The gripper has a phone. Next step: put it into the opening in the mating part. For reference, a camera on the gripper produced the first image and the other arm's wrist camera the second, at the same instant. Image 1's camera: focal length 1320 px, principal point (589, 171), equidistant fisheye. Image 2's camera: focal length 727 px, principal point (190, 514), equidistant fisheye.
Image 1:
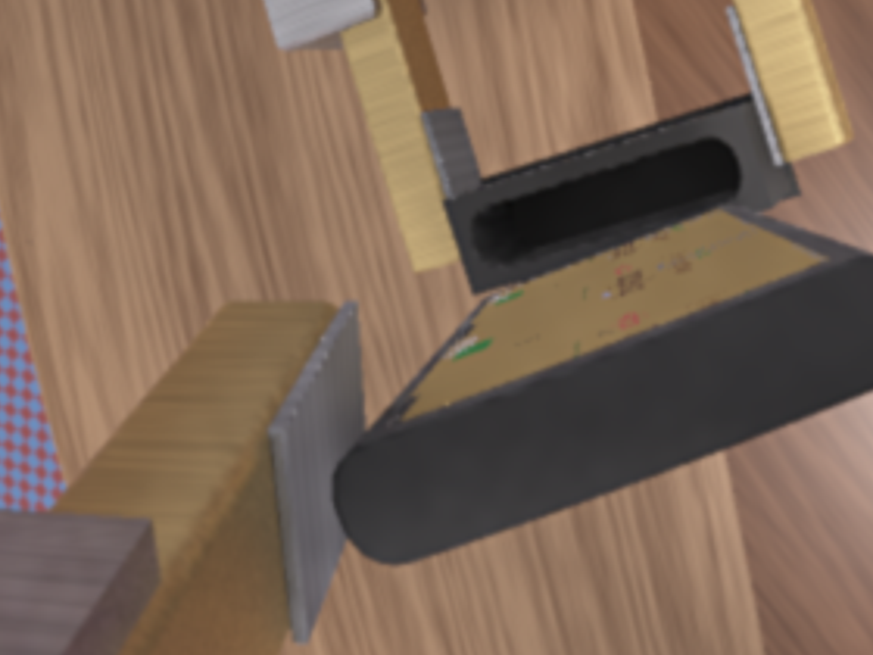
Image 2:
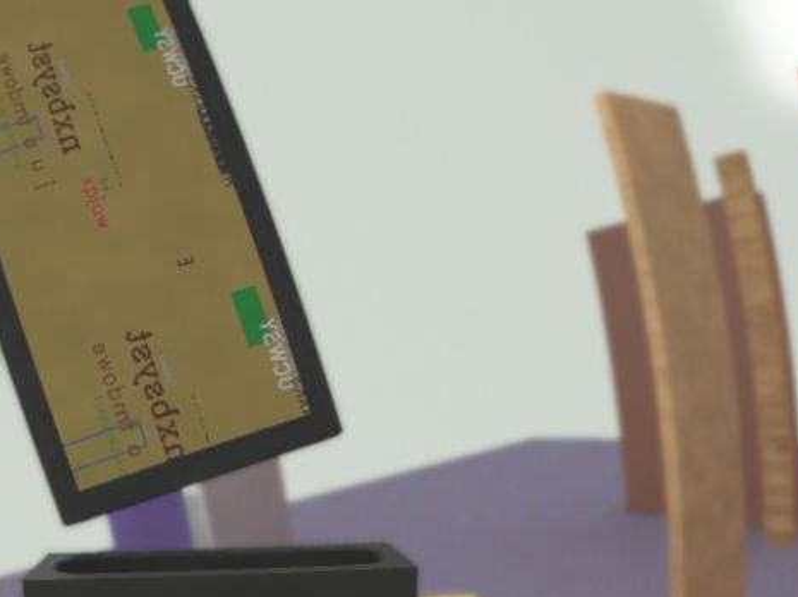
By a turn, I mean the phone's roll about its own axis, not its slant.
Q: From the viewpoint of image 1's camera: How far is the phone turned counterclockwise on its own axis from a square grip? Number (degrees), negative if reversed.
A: 21
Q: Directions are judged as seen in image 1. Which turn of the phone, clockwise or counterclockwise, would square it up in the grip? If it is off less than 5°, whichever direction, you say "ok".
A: clockwise
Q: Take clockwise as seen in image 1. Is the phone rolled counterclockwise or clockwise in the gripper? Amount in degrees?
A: counterclockwise, 21°
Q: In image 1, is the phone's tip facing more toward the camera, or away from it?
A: away
